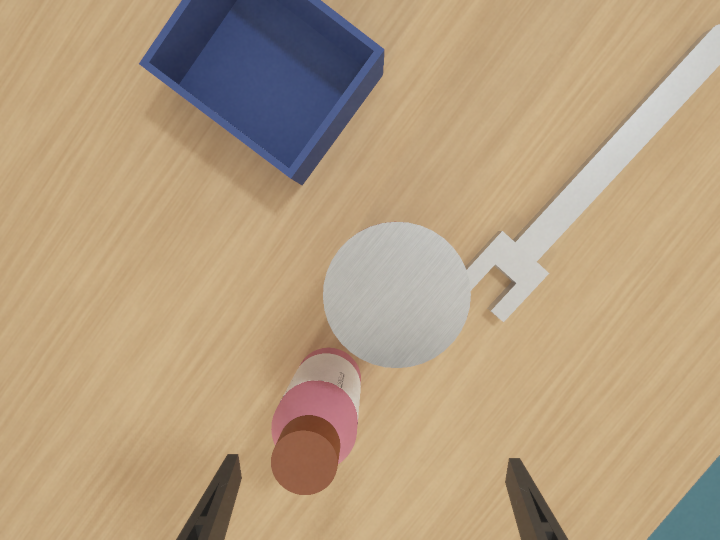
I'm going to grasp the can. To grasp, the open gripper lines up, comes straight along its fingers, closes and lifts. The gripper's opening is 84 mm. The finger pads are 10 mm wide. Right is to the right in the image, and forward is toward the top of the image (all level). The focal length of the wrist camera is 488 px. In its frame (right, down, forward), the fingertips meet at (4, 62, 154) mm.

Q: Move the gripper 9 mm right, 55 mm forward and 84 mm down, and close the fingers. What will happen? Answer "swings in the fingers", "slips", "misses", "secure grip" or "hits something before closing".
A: secure grip

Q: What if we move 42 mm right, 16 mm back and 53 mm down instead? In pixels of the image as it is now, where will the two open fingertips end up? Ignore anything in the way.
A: (372, 444) and (572, 447)
